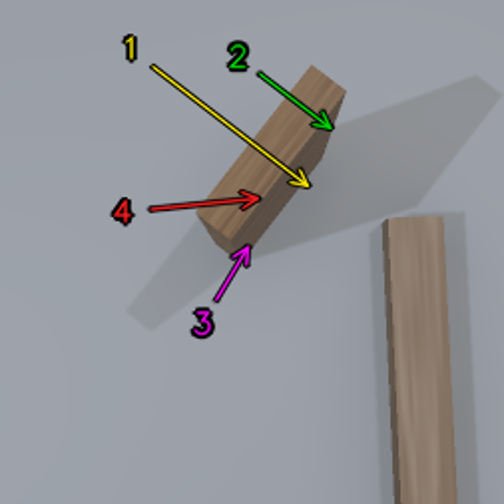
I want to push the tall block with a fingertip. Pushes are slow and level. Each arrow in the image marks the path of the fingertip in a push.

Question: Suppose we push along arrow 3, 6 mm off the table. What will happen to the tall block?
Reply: It slides along with almost no turn.
